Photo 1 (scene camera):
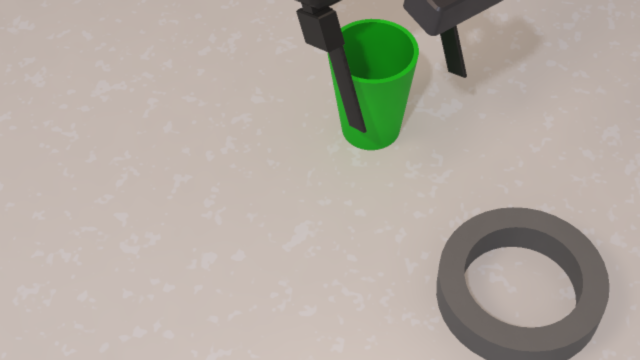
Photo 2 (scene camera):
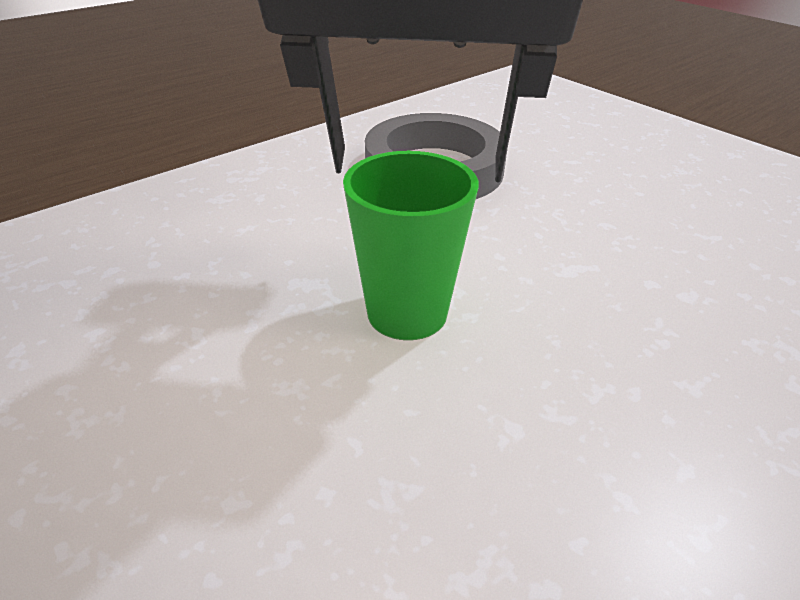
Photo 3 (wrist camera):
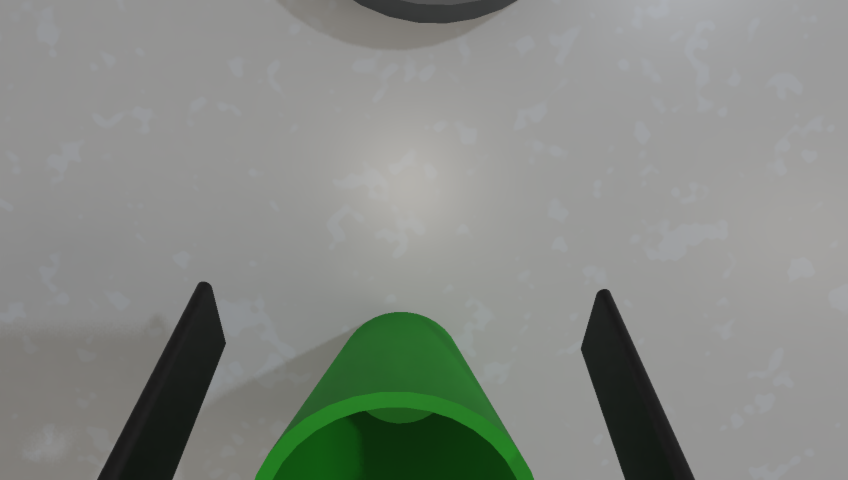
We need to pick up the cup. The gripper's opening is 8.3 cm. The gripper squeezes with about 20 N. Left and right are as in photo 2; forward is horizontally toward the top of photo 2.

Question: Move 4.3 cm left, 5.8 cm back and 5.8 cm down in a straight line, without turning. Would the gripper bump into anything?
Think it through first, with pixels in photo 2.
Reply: Path of the gripper's tip: (418, 164) to (336, 312)
Height above the table: 7.0 cm to 1.2 cm
After 2.7 cm, a finger hits the cup at (478, 180).
Answer: Yes
